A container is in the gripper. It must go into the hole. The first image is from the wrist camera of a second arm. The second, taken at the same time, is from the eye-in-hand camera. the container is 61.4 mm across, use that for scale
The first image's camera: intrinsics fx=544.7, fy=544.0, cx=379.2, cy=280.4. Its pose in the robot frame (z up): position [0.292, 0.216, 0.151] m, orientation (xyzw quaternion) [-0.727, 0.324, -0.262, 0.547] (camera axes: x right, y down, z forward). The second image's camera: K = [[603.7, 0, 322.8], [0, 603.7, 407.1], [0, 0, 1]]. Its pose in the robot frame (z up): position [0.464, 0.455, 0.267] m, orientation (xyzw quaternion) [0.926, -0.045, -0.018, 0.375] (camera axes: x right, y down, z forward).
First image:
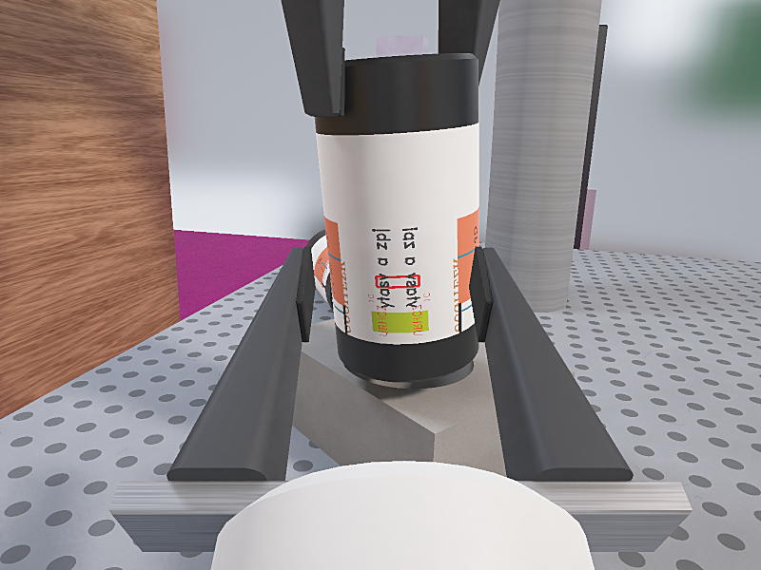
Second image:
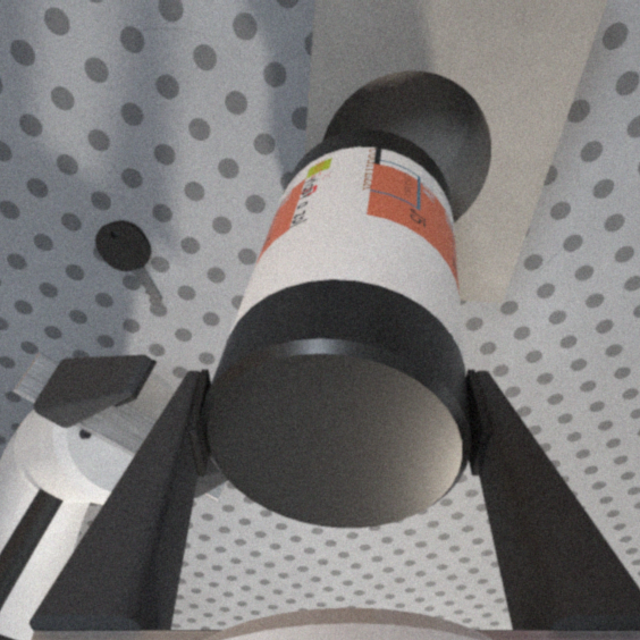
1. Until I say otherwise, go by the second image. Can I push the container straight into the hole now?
Not yet. Tilt the container's back end 6° right, pivoting on its leading end. Shift the container 0.0166 m right and 0.0093 m toward the camera. Then push it straight in.
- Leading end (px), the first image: (408, 348)
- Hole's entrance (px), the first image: (407, 358)
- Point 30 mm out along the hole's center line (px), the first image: (410, 299)
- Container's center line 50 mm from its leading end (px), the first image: (402, 239)
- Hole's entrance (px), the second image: (404, 165)
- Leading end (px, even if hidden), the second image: (366, 214)
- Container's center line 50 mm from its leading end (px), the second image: (355, 289)
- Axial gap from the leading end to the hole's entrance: 0.0130 m
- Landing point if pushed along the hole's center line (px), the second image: (364, 198)
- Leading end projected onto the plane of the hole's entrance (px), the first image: (406, 376)

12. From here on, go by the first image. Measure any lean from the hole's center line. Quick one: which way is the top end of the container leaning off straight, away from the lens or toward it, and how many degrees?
Toward the lens, 5°
